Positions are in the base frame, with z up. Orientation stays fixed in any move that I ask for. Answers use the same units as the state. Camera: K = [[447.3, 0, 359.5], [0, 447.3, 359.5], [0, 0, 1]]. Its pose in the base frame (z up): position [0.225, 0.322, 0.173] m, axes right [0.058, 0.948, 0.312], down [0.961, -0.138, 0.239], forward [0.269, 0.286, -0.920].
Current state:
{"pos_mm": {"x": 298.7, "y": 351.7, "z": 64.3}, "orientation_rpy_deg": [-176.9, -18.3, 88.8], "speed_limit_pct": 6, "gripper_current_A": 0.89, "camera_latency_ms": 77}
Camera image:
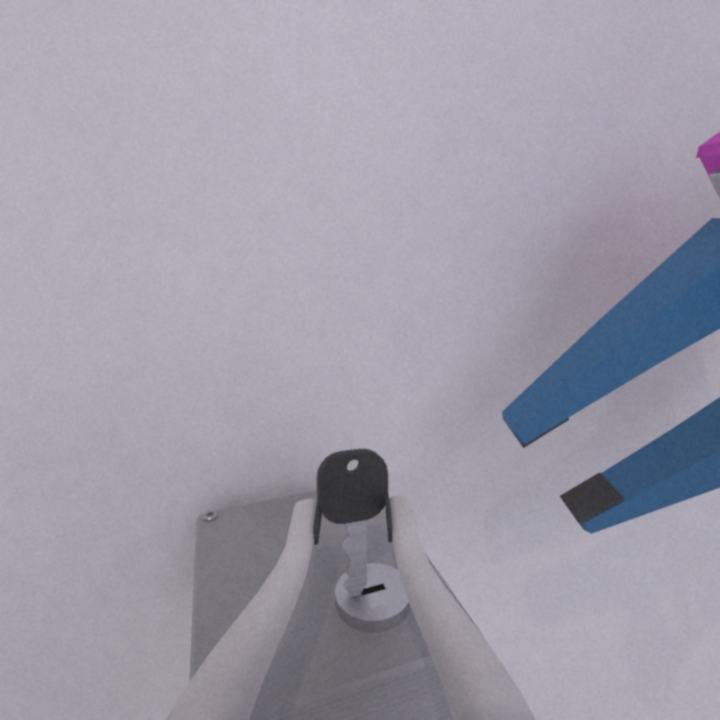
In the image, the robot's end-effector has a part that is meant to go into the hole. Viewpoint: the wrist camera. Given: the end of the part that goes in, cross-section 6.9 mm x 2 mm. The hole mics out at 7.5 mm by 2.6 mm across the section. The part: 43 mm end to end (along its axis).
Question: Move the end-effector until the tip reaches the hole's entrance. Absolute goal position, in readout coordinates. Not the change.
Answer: {"x": 299.2, "y": 357.3, "z": 64.2}
